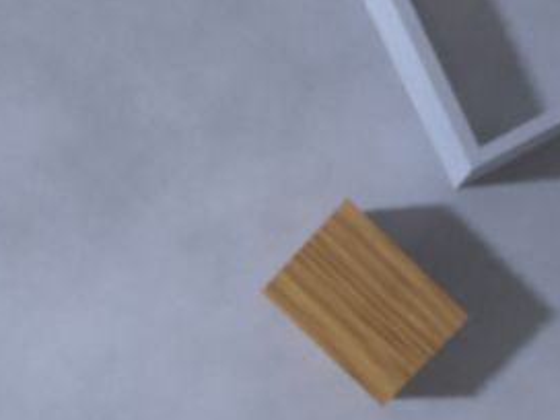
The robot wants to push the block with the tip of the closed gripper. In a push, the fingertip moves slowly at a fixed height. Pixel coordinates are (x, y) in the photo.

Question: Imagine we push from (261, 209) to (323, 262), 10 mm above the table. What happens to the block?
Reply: It slides along with almost no turn.
